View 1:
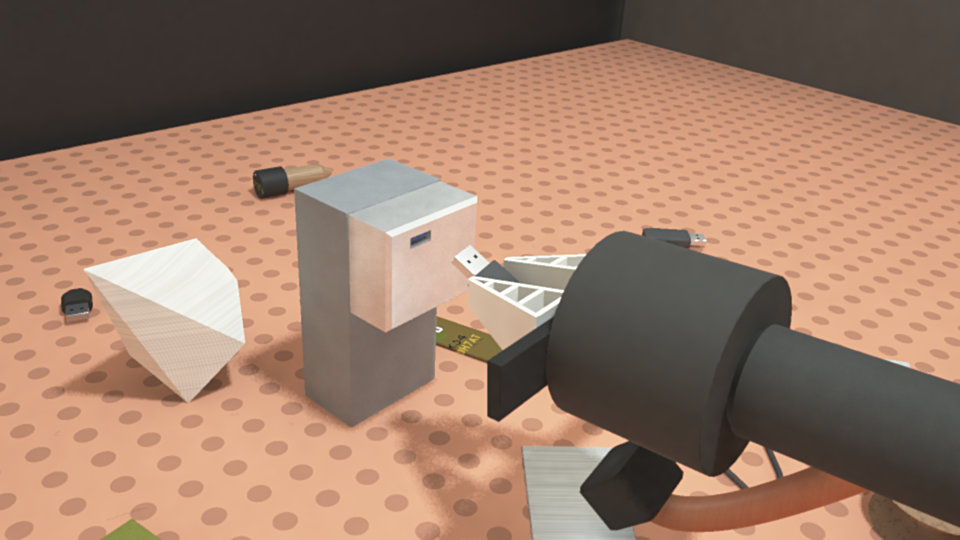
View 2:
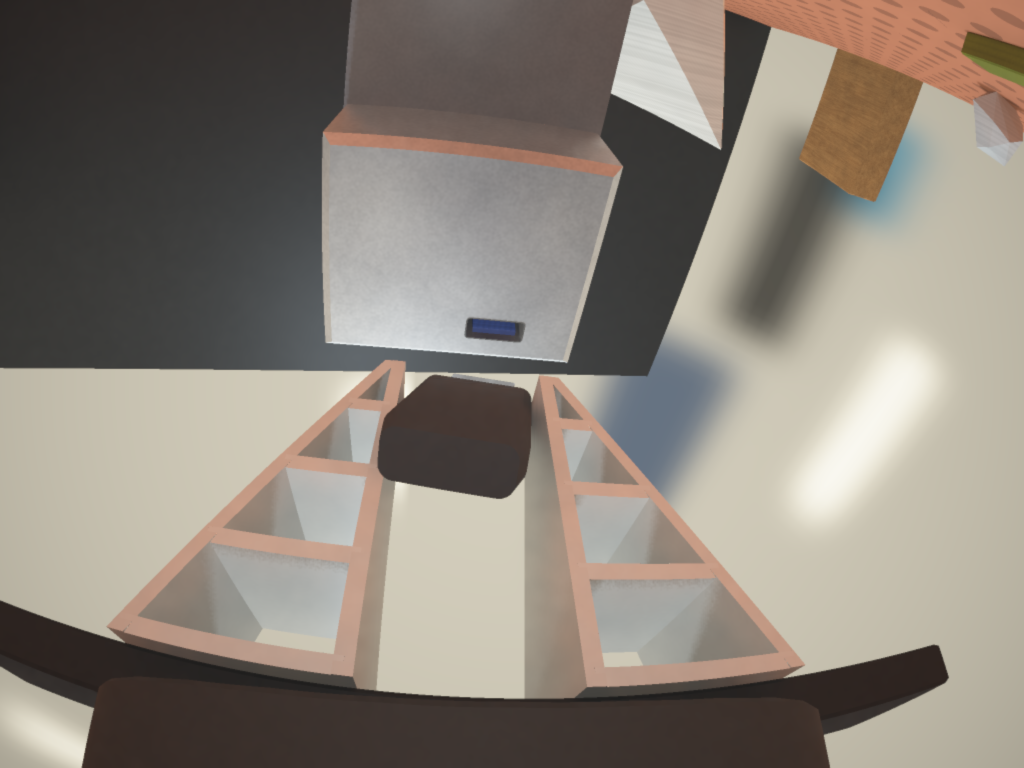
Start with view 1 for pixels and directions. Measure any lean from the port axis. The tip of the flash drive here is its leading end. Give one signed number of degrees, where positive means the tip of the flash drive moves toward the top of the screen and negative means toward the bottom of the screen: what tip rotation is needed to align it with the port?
-17.6
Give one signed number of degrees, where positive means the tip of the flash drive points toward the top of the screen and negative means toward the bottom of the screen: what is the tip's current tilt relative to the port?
17.6
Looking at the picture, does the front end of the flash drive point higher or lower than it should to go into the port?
higher
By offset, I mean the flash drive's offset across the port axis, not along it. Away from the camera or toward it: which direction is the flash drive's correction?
Toward the camera.
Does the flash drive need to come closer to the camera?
Yes.
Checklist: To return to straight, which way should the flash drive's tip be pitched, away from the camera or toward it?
The tip should be pitched 27.2° away from the camera.
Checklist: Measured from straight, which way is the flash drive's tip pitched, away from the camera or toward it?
The tip is pitched 27.2° toward the camera.
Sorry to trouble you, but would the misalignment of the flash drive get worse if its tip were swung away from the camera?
No
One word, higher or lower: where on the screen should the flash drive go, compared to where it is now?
lower
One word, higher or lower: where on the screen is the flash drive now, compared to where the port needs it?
higher
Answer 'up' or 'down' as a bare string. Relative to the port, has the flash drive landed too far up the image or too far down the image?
up
